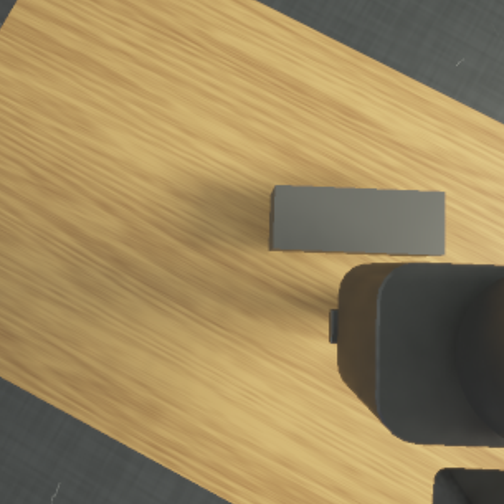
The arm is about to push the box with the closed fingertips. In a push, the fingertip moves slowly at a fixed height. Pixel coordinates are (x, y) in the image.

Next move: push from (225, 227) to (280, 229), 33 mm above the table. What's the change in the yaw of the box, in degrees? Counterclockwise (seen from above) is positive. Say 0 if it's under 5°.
0
